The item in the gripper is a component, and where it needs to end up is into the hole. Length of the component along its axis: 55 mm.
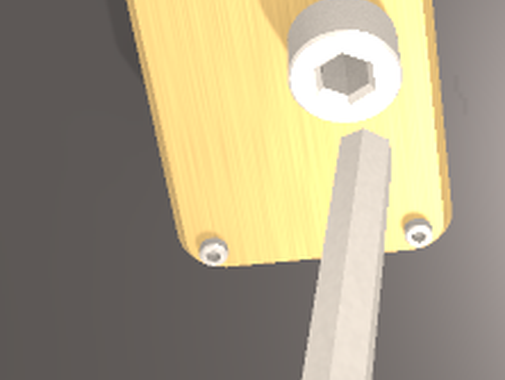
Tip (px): (367, 146)
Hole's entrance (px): (345, 79)
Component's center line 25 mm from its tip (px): (339, 362)
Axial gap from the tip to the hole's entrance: 10.8 mm
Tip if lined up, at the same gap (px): (350, 146)
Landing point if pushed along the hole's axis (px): (360, 79)
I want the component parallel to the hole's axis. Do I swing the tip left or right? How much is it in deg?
Left, 11°
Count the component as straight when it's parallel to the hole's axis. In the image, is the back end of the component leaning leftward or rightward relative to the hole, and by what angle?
Leftward, 11°
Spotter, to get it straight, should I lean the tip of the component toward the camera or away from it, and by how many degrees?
Away from the camera, 2°
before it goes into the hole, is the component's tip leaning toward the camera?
yes
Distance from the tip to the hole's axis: 2.0 mm
